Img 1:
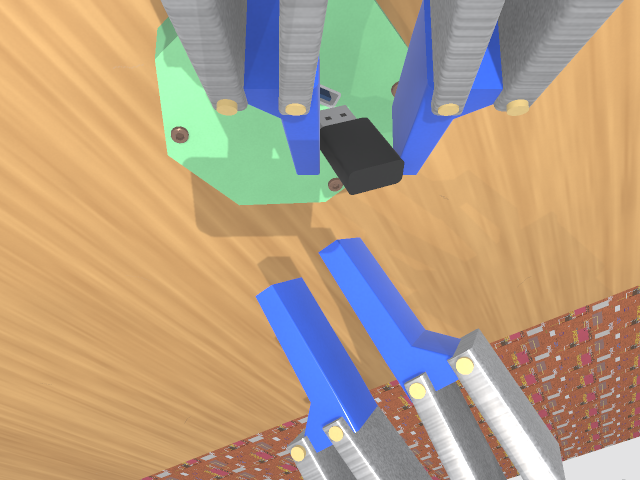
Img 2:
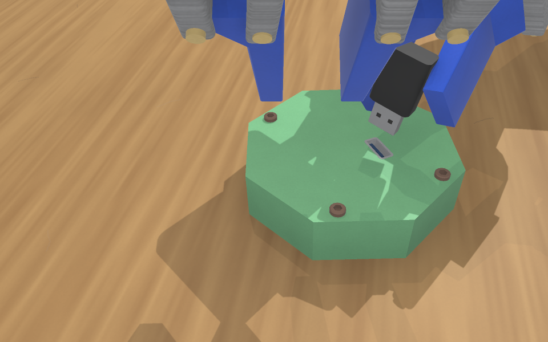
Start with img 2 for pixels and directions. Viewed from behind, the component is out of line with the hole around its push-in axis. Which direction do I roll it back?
Clockwise
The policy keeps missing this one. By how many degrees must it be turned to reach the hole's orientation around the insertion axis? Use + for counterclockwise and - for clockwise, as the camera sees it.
-29°
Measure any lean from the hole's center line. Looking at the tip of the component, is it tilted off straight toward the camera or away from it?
Away
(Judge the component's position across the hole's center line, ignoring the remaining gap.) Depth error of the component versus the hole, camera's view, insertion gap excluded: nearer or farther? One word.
nearer
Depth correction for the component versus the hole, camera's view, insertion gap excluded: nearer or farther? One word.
farther
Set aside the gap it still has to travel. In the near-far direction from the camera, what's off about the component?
It's too near the camera.
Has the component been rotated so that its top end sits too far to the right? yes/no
yes
